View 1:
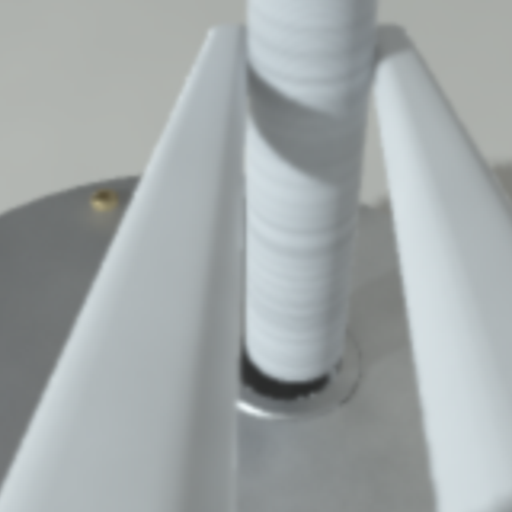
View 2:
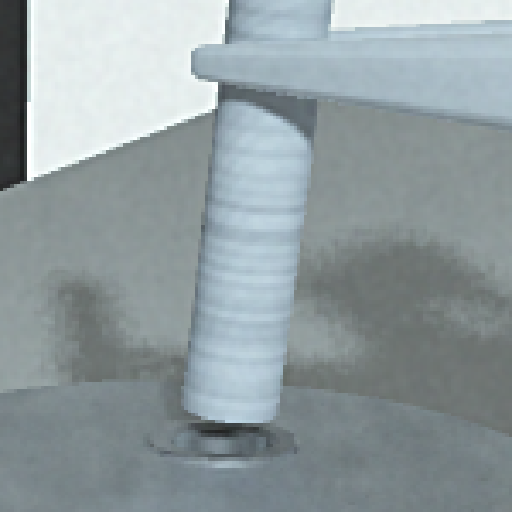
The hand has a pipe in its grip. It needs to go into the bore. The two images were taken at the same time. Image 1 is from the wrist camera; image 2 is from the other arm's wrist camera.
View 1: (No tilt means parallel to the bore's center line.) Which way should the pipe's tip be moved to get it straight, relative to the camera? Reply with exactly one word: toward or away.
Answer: toward

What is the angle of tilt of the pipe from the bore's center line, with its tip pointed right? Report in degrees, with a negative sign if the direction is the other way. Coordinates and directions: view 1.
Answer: 0
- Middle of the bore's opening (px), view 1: (286,359)
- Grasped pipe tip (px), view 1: (295,342)
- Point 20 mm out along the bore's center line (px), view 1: (290,265)
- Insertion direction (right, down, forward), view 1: [-0.01, 0.88, 0.47]
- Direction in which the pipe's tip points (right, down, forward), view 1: [-0.02, 0.84, 0.55]
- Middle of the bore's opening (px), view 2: (221,437)
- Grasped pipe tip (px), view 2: (229,407)
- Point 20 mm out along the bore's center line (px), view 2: (226,307)
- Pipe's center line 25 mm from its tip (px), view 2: (249,246)
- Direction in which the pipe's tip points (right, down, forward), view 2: [-0.09, 0.92, 0.38]
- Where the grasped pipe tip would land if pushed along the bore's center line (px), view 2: (228,436)
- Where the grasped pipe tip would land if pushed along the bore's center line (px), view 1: (294,361)

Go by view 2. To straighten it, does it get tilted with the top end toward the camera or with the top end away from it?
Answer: Top away

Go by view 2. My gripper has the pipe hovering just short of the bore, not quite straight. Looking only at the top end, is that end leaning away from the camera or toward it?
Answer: Toward the camera.
